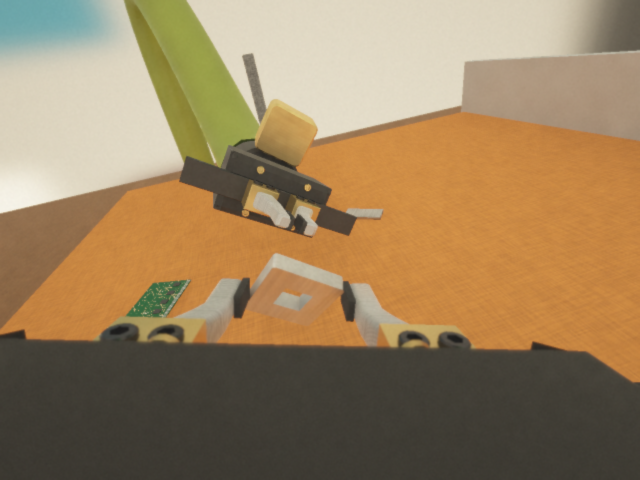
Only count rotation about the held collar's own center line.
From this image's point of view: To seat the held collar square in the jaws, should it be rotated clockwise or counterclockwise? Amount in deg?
Counterclockwise, 25.2°
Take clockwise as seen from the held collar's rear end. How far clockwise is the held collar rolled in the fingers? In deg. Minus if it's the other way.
25.2
